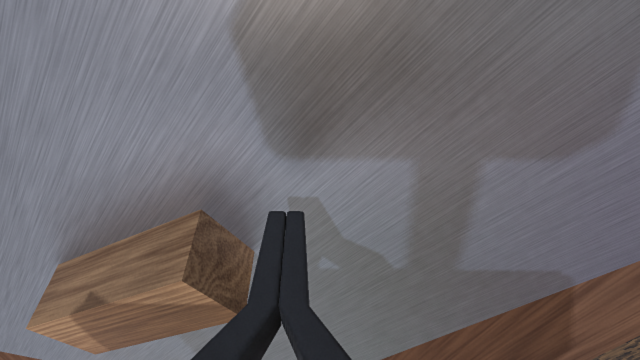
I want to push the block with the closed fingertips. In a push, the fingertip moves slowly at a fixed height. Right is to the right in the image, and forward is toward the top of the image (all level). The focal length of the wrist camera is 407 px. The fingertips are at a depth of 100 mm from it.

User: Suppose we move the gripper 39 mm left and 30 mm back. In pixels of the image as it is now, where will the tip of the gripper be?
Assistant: (165, 282)

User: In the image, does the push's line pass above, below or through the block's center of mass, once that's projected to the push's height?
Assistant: Through it

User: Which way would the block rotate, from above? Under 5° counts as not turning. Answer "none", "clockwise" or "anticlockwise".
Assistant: none

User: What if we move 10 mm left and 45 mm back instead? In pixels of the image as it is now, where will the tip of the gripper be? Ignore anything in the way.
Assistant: (266, 305)
